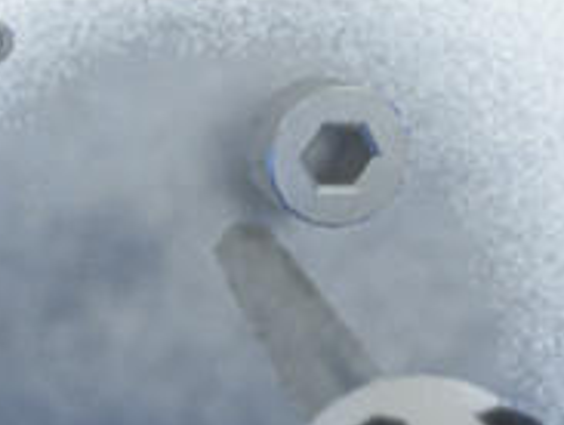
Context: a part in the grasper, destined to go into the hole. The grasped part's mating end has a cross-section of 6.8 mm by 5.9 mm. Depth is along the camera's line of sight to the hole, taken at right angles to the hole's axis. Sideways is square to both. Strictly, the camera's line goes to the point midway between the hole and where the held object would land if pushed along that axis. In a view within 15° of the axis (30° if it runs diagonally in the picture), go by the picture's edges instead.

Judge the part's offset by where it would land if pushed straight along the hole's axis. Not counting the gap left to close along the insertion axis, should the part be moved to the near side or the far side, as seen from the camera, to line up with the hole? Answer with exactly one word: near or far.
far
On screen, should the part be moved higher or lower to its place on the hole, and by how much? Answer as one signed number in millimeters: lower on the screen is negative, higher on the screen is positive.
+13 mm
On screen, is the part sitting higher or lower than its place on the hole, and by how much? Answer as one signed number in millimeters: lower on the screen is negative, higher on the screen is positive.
-13 mm
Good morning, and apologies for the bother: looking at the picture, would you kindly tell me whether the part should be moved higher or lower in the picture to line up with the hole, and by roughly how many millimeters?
Higher, by 13 mm
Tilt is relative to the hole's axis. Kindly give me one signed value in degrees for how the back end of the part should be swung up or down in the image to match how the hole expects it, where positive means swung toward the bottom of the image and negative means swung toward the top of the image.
-4°
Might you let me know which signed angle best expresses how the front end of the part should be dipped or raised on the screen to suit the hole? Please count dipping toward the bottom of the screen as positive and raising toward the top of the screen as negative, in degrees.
+4°
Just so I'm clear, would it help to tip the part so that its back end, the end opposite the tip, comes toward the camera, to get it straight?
No
